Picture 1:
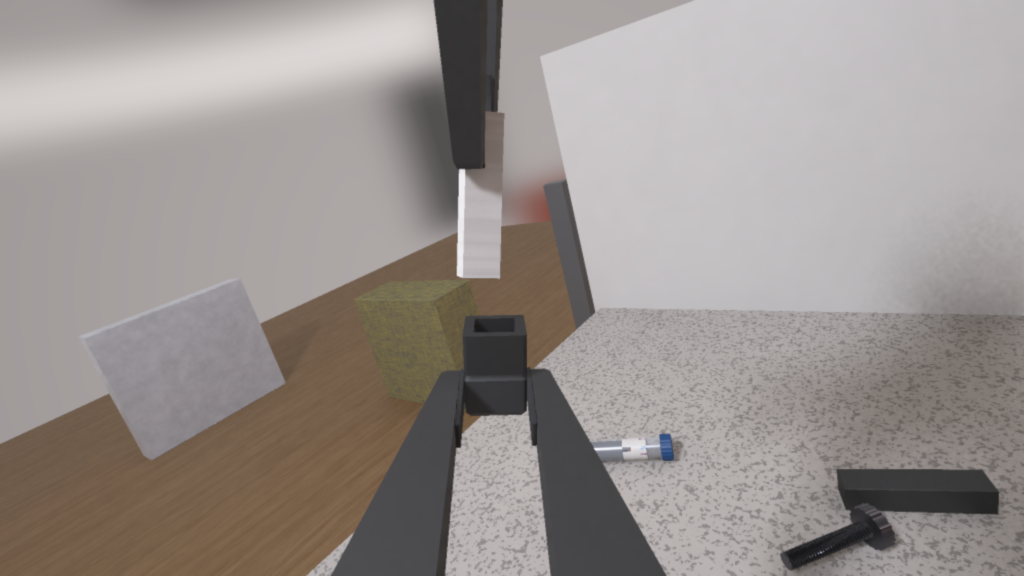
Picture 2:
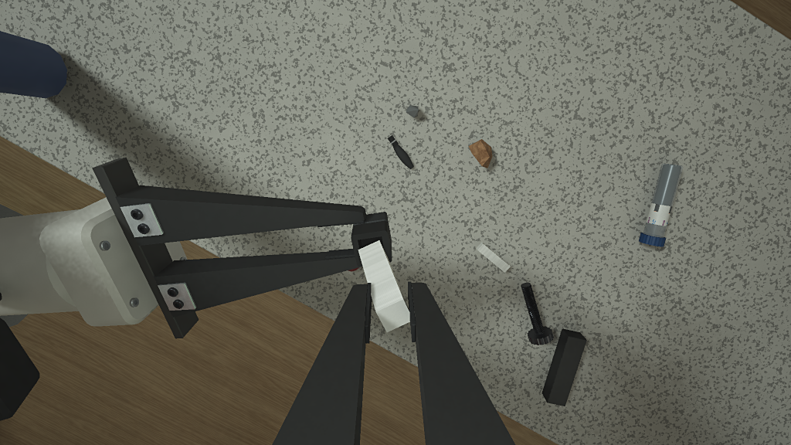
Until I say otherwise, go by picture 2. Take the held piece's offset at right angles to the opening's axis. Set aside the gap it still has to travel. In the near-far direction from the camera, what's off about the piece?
It's too near the camera.

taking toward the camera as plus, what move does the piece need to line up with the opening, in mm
-4.6 mm

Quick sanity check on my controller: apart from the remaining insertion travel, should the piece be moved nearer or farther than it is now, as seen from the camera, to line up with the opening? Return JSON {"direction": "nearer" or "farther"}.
{"direction": "farther"}

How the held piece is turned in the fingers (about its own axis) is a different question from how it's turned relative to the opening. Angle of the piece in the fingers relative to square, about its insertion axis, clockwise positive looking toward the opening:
-20°

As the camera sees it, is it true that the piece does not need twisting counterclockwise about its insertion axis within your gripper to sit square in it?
Yes

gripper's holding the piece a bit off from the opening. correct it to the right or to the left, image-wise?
to the left

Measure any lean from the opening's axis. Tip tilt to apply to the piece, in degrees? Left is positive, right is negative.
-11°

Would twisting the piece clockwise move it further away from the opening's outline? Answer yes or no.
No
